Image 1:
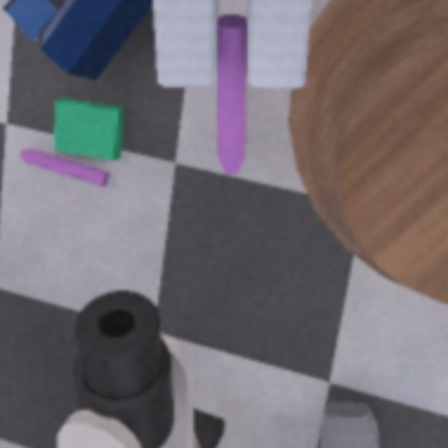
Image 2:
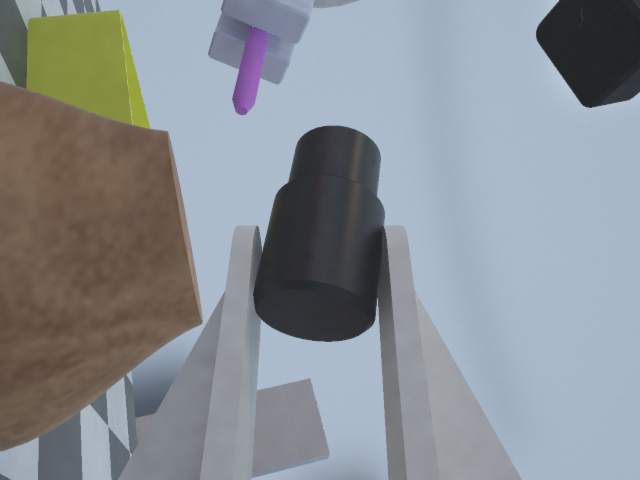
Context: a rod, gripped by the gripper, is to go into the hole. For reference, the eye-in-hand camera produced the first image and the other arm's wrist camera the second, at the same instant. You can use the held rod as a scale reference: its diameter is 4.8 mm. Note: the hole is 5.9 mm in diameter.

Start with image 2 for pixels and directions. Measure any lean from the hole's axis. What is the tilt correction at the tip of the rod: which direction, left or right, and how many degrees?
Left, 3°
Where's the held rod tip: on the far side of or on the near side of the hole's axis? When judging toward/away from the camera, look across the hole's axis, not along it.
Far side
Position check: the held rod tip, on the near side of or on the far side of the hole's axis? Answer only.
Far side
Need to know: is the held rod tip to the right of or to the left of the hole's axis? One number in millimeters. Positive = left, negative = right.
19
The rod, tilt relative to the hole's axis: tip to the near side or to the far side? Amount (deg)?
Far side, 1 deg
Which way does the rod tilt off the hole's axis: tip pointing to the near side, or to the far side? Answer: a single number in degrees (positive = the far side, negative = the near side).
1
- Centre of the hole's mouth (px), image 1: [117, 321]
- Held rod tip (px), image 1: [231, 170]
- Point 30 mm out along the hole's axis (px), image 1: [100, 188]
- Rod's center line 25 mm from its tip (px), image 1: [232, 41]
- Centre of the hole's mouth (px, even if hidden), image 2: [338, 154]
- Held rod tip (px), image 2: [241, 110]
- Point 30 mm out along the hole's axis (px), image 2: [356, 40]
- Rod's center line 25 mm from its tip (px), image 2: [259, 31]
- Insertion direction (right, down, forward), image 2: [-0.14, 0.82, -0.55]
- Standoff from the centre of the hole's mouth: 20 mm
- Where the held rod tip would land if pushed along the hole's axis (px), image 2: [218, 185]
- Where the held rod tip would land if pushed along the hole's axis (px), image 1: [230, 250]
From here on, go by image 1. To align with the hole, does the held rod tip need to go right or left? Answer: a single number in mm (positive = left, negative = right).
21
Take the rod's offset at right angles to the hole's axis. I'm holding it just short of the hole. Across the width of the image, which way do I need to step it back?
To the left.
